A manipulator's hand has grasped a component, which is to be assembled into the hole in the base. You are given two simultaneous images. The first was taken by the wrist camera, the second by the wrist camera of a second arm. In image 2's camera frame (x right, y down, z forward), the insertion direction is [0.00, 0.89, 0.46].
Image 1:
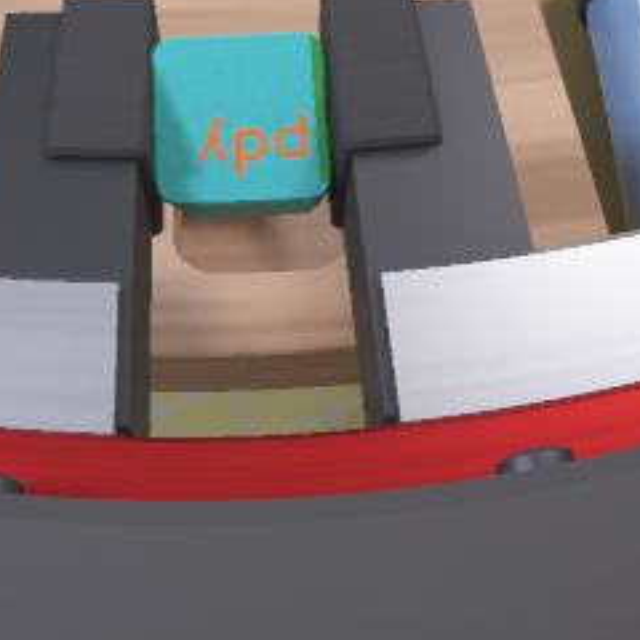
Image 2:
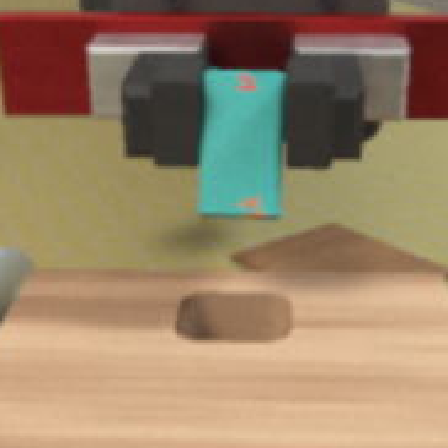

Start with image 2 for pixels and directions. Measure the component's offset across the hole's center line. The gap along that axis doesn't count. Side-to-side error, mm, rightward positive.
1.3 mm
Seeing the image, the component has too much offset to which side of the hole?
The right
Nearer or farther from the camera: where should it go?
nearer
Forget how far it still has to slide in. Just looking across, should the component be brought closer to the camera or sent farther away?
closer
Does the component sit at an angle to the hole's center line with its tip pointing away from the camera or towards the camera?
Towards
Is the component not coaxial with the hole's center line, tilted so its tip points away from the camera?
No
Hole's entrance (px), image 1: (259, 196)
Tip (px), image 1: (249, 151)
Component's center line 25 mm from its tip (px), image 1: (240, 120)
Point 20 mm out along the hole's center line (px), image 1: (257, 121)
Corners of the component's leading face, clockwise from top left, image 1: (179, 89), (312, 83), (321, 212), (183, 219)
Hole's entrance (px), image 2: (234, 315)
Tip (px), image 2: (240, 217)
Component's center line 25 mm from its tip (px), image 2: (245, 89)
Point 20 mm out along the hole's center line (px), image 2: (233, 223)
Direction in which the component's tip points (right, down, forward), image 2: [-0.04, 1.00, 0.07]
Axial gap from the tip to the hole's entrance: 19.7 mm
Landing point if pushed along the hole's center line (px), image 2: (240, 307)
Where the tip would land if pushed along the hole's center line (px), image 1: (251, 222)
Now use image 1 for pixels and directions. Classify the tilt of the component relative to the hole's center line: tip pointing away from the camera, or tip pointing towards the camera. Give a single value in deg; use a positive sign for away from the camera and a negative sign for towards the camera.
23.2
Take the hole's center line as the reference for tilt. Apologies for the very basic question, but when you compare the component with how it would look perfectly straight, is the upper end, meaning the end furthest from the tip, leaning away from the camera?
No
